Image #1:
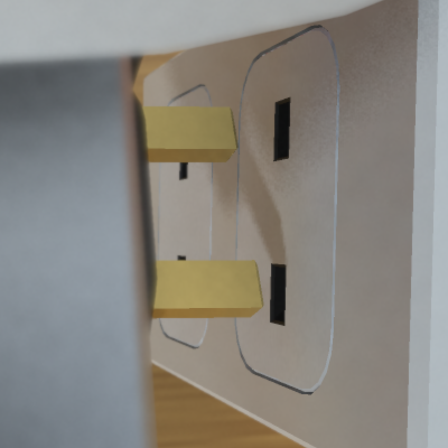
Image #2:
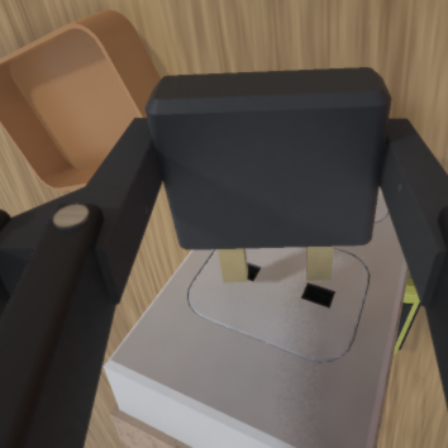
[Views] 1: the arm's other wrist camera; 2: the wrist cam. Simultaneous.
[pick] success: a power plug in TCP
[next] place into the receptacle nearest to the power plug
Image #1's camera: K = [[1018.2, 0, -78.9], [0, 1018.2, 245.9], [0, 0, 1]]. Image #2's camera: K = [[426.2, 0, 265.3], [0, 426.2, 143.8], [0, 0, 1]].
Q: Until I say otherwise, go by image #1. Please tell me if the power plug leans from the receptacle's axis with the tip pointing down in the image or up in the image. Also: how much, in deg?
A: Up, 1 deg
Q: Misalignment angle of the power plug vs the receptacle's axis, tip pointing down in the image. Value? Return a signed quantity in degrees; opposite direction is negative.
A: -1
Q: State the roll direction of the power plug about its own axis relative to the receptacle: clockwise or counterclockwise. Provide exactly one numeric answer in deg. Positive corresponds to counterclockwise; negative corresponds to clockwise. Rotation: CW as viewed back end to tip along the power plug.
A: +22
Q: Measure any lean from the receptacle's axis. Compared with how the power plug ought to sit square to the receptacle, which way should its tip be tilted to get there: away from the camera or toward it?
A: Toward it
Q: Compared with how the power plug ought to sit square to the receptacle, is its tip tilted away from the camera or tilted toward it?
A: Away from the camera
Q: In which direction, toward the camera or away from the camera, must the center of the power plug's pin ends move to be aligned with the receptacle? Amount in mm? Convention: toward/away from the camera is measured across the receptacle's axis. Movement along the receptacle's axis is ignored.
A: Away, 3 mm
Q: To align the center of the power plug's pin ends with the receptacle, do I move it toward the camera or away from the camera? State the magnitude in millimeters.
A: Away, 3 mm
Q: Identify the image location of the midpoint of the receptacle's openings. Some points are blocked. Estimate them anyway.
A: (279, 212)
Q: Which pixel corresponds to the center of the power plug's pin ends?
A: (243, 209)
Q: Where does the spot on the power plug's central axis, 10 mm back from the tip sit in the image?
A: (168, 209)
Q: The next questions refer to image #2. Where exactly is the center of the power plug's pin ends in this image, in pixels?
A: (277, 276)
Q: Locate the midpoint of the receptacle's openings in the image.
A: (280, 282)
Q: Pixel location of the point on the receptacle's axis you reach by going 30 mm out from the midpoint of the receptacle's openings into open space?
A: (282, 199)
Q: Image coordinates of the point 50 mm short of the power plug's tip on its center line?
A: (268, 117)
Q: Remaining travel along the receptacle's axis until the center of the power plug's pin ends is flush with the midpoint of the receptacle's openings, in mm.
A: 6 mm
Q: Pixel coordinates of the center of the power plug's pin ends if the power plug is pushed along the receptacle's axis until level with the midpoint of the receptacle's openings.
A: (276, 290)
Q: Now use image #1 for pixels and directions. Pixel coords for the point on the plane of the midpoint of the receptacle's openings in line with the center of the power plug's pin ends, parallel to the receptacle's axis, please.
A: (288, 210)
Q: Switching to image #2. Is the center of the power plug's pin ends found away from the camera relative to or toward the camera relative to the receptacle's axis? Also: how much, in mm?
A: Toward, 3 mm
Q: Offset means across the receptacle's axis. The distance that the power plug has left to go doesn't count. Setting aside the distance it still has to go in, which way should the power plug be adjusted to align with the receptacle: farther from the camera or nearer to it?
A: Farther
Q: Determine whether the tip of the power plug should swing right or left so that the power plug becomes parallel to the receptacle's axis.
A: Left
